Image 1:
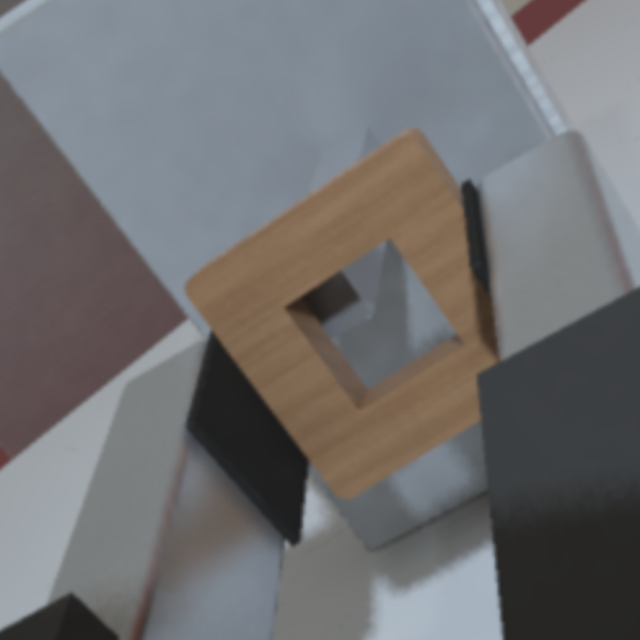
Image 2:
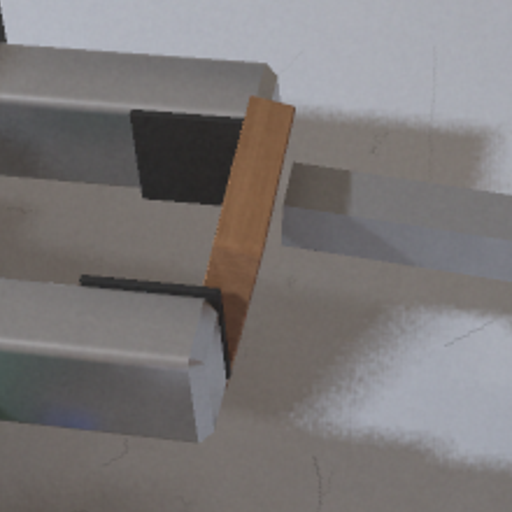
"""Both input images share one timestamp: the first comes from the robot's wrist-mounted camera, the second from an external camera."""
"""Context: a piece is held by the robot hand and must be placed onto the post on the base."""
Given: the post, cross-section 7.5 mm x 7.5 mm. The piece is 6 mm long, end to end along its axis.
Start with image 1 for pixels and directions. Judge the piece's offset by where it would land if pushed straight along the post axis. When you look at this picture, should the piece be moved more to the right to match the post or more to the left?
left
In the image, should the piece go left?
Yes
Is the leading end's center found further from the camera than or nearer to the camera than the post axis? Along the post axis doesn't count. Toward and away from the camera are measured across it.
nearer
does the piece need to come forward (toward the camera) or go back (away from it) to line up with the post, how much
back, 2.0 mm
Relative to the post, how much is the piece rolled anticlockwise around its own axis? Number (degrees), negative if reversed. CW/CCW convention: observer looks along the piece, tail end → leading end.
3
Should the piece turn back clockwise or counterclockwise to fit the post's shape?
clockwise
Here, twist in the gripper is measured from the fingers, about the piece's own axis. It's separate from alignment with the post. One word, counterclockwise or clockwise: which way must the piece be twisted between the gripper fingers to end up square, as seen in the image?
clockwise
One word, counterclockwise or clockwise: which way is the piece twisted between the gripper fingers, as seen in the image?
counterclockwise
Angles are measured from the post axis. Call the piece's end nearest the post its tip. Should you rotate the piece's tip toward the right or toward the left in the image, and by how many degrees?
Toward the left, 6°
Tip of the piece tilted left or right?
Right
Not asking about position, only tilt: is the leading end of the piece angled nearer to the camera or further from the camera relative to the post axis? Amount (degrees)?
6° further
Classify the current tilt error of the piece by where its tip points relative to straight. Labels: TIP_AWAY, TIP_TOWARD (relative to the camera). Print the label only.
TIP_AWAY
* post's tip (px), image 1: (322, 304)
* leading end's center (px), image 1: (382, 308)
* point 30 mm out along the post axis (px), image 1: (281, 456)
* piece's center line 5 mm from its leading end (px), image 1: (375, 323)
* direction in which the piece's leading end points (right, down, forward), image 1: [0.06, -0.29, 0.95]
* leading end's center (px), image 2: (261, 248)
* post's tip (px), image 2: (286, 203)
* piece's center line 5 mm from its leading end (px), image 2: (222, 239)
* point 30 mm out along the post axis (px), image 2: (54, 167)
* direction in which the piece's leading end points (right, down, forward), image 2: [0.97, 0.24, -0.09]
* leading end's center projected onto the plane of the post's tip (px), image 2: (278, 251)
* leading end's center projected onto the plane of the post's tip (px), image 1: (383, 299)
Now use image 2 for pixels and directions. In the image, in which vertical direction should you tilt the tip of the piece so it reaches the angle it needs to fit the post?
Up
